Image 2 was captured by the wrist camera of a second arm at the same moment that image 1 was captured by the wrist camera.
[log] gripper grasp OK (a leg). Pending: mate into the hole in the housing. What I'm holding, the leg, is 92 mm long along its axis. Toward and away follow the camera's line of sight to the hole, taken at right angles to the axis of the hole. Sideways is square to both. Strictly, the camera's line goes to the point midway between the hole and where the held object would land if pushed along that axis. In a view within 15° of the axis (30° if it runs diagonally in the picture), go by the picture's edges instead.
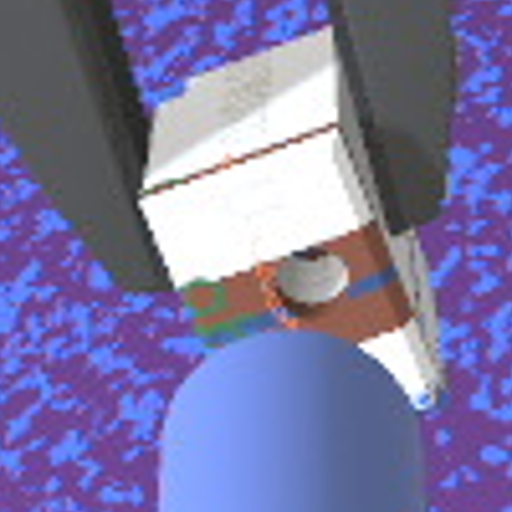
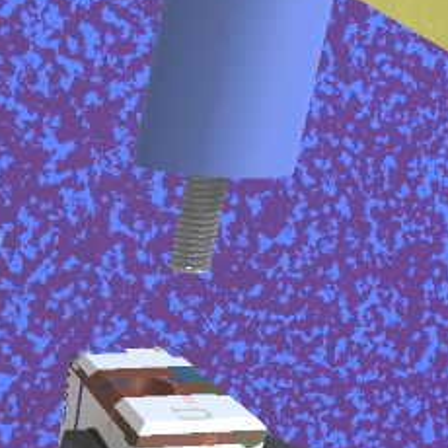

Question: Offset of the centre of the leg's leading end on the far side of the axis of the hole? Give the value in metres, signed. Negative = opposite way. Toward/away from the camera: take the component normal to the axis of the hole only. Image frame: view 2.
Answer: -0.0001
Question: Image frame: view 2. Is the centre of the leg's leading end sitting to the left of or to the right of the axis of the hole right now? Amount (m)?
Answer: 0.0019 m right
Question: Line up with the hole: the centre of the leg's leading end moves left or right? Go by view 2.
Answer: Left
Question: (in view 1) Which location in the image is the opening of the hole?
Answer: (311, 283)
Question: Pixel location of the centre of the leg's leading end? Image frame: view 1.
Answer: (291, 371)
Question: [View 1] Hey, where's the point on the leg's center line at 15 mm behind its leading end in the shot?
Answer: (291, 452)
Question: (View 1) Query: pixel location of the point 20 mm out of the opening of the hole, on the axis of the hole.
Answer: (313, 375)
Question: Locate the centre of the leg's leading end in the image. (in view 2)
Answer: (188, 268)
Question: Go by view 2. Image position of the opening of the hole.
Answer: (151, 386)
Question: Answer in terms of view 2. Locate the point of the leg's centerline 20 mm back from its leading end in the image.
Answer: (218, 123)
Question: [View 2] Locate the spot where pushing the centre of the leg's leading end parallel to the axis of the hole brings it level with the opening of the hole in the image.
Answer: (163, 388)
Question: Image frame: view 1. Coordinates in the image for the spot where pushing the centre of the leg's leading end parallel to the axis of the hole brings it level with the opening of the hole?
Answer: (291, 280)
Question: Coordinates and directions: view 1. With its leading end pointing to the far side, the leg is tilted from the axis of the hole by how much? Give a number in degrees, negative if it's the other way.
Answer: 0.0
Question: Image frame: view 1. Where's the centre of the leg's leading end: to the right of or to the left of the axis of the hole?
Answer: Left
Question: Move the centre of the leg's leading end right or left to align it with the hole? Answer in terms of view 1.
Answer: Right
